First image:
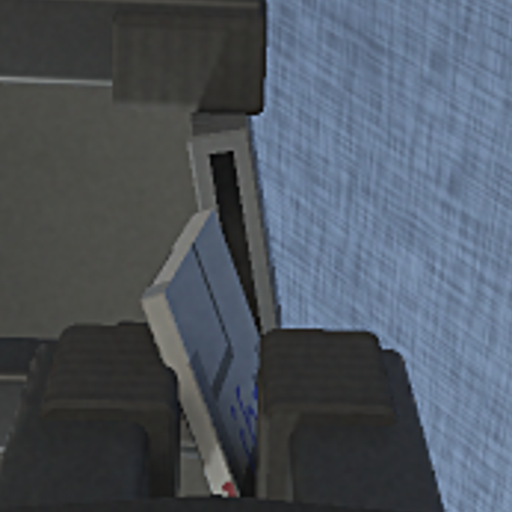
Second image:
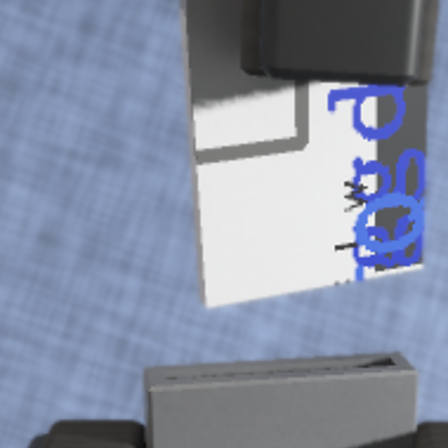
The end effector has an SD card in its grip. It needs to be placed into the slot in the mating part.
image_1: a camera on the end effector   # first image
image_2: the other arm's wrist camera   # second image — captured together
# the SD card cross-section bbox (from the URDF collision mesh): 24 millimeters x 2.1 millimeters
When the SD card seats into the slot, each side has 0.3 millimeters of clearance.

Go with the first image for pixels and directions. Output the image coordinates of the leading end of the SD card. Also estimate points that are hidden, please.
[243, 319]

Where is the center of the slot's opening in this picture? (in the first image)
[238, 263]

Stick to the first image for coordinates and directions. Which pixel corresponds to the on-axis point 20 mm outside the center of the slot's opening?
[240, 324]

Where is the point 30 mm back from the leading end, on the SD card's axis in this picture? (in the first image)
[204, 421]

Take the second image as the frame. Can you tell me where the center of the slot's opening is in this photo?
[281, 368]

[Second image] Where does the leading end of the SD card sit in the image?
[314, 285]

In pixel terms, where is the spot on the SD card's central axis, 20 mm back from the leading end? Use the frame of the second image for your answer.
[310, 88]

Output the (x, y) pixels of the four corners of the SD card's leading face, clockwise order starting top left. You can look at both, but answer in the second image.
[199, 301], [413, 263], [422, 269], [206, 309]

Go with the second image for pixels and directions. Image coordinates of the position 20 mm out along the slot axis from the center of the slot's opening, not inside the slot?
[282, 177]

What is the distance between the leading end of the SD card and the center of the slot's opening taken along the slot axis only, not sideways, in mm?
8.9 mm

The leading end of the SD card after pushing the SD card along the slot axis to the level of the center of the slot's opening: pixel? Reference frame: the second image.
[312, 366]

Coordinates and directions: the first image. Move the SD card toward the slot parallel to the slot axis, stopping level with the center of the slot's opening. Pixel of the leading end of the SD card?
[242, 293]

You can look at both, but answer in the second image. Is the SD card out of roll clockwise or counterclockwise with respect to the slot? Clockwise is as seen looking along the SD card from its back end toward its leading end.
counterclockwise

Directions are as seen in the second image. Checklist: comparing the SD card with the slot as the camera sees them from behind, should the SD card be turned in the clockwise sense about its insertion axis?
Yes

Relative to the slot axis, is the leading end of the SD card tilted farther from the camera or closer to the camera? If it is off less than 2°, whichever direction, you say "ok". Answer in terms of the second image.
farther

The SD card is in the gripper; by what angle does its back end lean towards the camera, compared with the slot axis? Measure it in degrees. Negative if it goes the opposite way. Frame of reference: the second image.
+7

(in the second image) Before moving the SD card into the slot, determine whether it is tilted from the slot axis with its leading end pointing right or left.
right

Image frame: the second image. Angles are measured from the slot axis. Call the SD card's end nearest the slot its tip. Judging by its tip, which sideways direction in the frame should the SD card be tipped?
Left

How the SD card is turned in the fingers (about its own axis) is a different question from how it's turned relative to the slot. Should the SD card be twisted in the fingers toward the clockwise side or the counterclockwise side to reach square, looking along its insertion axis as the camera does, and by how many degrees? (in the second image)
the clockwise side, 21 degrees

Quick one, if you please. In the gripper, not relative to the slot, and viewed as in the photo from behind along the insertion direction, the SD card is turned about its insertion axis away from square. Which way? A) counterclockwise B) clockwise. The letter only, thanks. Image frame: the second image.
A

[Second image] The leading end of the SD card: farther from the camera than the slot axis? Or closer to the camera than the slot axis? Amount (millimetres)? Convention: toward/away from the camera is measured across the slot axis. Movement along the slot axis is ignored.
farther, 0.6 mm

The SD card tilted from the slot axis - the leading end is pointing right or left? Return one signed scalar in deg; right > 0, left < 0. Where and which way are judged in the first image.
+7

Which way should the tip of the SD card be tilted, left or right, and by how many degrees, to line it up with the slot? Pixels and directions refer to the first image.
Left, 7 degrees
